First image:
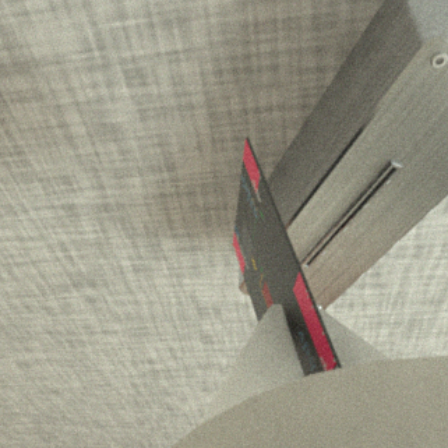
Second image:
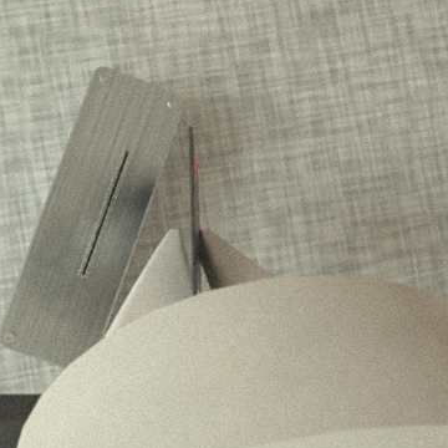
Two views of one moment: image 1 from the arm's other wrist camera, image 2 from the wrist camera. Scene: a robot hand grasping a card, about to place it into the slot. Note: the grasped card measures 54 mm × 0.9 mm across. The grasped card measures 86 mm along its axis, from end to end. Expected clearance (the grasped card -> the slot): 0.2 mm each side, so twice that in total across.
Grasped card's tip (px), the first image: (239,197)
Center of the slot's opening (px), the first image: (345,222)
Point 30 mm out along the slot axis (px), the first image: (357,292)
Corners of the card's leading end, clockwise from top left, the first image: (244,141), (247,140), (235,242), (232,242)
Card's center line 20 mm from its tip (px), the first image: (257,247)
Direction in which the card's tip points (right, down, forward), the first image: [-0.23, -0.82, 0.53]
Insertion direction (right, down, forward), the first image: [0.06, -0.78, 0.63]
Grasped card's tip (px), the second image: (199,245)
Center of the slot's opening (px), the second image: (105,212)
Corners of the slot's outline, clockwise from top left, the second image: (125,152), (128,153), (85,272), (83,271)
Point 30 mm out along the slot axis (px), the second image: (112,213)
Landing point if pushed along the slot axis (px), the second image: (196,244)
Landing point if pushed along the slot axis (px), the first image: (239,189)
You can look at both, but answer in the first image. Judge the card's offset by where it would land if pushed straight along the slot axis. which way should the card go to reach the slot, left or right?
right
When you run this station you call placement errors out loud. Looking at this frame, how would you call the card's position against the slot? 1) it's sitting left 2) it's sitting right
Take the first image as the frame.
1
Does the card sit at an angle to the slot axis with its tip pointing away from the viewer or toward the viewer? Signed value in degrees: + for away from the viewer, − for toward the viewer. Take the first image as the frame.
-10
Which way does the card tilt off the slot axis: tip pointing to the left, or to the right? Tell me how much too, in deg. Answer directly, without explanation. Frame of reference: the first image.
15° left
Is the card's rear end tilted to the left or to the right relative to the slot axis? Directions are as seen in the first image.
Right
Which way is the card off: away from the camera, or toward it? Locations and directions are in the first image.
toward
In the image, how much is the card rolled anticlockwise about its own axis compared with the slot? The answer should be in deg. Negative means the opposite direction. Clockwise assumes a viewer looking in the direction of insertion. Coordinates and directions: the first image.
20
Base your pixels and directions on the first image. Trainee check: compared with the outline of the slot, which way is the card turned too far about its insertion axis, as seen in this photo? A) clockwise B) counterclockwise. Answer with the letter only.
B
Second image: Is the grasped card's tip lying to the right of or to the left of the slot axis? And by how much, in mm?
38.2 mm right
